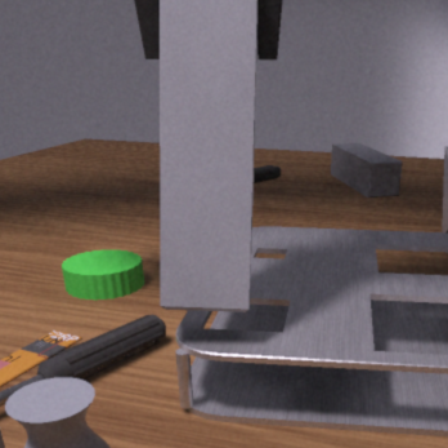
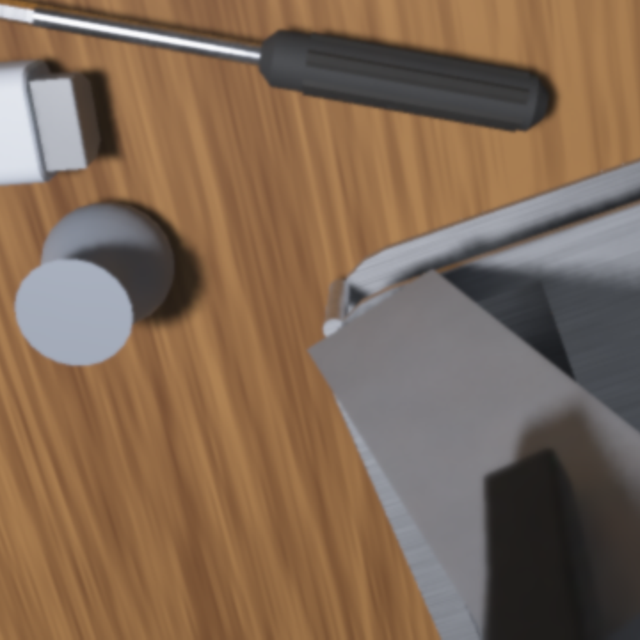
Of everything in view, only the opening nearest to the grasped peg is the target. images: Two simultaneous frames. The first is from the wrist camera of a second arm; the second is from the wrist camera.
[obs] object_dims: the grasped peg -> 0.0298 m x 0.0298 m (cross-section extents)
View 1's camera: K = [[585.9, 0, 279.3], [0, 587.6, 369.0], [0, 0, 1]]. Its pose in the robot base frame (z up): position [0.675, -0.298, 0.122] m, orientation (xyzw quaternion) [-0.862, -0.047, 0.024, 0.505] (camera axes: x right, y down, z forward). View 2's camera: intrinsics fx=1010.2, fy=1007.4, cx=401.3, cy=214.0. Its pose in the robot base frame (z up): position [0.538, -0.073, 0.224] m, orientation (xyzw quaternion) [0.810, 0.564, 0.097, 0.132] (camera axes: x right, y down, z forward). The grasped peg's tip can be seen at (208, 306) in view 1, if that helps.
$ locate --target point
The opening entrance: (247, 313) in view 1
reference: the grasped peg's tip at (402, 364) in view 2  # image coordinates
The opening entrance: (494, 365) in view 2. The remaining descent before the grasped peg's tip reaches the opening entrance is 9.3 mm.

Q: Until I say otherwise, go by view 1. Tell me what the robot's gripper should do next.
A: Swing the grasped peg's back end 3 degrees left and 18 degrees closer to the camera, pivoting on its tip. Turn it 8 degrees clockwise, as seen from its back end. Move the grasped peg 15 mm right and 14 mm farther from the camera. Then push it straight in.
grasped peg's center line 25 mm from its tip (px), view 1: (209, 236)
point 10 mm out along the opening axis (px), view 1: (247, 289)
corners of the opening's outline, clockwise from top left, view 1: (216, 296), (290, 300), (283, 332), (200, 328)
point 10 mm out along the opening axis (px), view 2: (498, 388)
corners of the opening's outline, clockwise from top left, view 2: (401, 327), (540, 280), (584, 403), (449, 446)
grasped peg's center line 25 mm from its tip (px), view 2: (443, 411)
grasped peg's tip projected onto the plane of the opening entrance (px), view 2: (402, 344)
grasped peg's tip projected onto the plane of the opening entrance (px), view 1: (209, 330)

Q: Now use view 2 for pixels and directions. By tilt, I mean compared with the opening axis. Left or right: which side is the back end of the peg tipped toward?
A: Right

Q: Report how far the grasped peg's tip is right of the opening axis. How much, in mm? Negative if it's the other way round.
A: -19
